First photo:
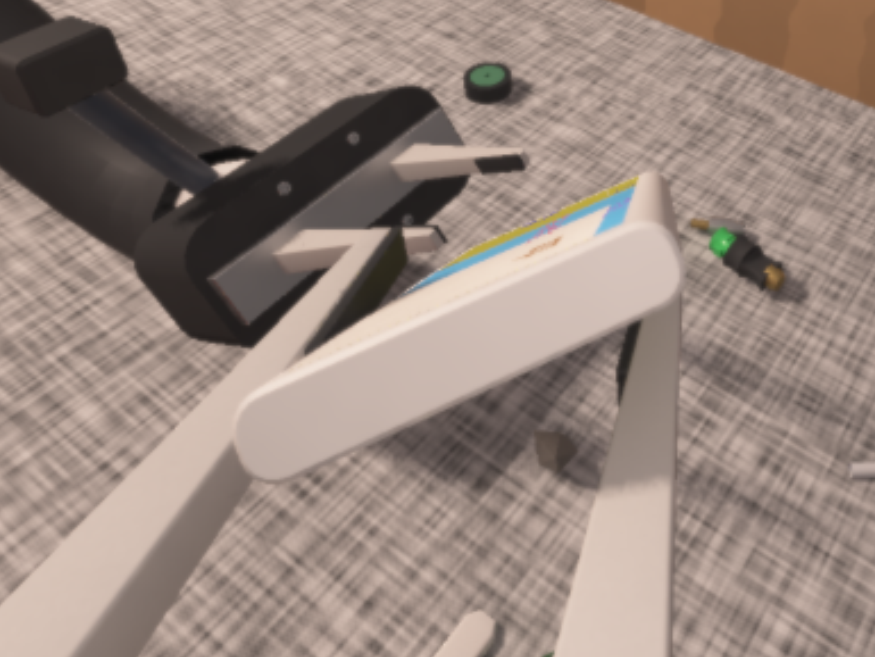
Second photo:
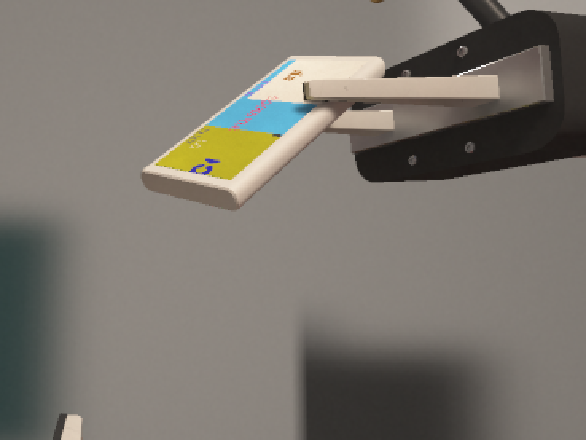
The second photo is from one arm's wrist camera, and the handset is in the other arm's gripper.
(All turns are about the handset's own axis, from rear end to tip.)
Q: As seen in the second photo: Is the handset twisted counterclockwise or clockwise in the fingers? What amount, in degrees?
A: clockwise, 26°

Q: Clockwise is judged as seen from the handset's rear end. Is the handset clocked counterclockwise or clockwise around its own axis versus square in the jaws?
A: counterclockwise

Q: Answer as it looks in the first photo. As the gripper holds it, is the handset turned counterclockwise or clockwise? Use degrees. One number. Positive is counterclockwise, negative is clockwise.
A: 26
